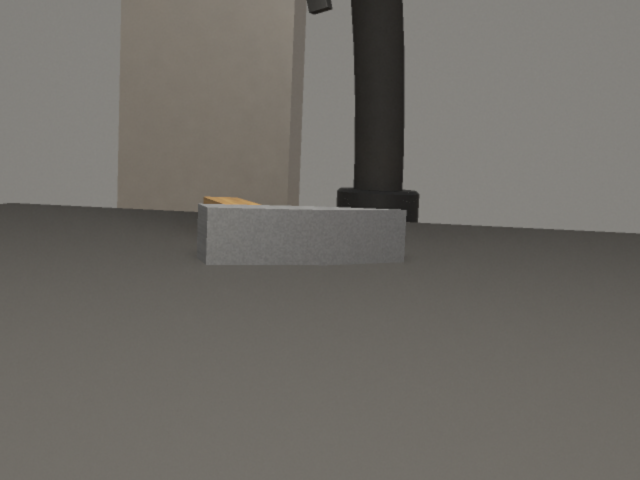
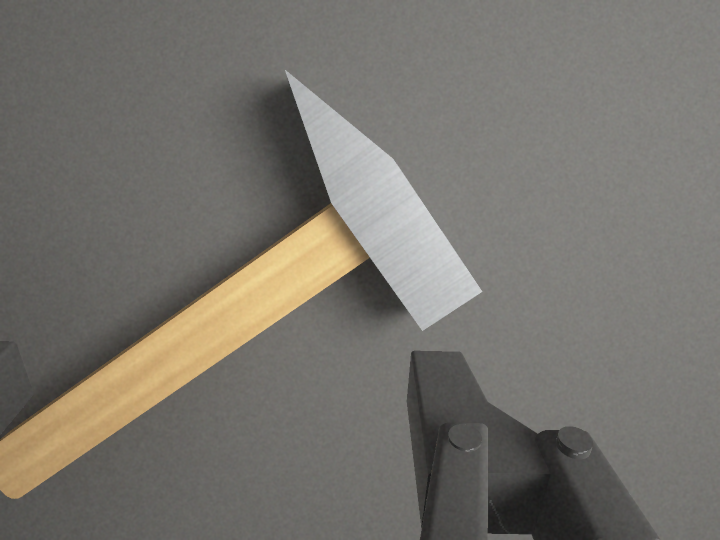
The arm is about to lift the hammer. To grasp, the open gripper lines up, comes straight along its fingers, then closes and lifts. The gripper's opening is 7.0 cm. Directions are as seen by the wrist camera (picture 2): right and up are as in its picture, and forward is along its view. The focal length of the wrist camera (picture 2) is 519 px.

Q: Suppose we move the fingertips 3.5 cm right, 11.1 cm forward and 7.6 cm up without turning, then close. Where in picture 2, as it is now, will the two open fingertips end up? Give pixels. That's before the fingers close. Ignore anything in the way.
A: [293, 124] and [469, 129]

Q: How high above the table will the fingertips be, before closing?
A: 2.0 cm

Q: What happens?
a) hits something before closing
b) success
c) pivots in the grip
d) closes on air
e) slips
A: c

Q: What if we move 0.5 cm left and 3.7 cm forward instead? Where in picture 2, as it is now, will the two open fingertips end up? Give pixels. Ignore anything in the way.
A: [100, 341] and [377, 348]

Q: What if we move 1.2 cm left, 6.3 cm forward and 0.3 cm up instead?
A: [118, 319] and [349, 324]

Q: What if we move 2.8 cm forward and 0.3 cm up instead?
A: [102, 335] and [397, 342]

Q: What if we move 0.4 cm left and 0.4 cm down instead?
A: [2, 391] and [385, 399]

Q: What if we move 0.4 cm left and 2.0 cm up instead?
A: [6, 258] and [389, 268]
